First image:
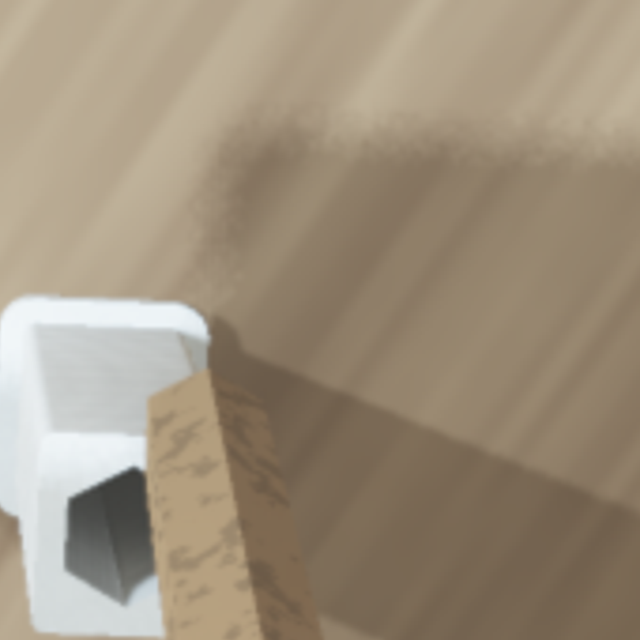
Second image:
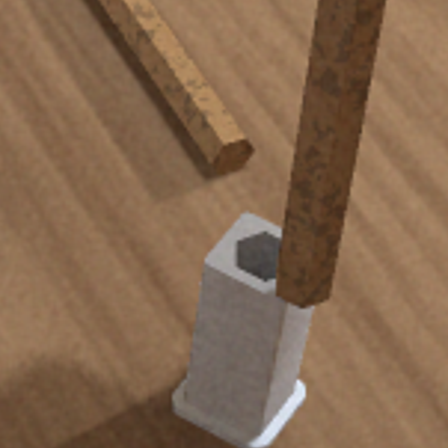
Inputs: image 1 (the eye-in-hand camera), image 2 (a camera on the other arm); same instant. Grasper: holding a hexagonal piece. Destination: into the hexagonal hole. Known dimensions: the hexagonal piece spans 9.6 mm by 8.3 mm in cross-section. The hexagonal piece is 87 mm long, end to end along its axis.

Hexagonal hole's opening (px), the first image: x=130, y=536
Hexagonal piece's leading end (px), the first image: x=203, y=430
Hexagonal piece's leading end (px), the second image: x=302, y=287
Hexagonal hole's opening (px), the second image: x=265, y=256
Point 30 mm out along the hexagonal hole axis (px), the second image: x=291, y=116
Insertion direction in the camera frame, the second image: [-0.01, 0.58, 0.81]
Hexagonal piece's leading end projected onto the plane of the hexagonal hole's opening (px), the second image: x=300, y=297
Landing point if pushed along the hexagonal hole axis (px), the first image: x=200, y=422

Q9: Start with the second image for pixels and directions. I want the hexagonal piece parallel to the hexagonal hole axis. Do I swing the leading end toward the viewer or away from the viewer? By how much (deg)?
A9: 3° away

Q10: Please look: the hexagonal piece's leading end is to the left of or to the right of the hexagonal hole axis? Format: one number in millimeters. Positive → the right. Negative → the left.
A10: 6.7

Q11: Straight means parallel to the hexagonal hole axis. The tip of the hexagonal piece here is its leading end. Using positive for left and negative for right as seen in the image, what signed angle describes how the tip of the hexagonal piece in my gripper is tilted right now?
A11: -2°

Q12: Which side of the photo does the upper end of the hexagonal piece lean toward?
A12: The left.

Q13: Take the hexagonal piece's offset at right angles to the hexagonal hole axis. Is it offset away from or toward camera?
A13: Toward

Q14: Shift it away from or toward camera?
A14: Away
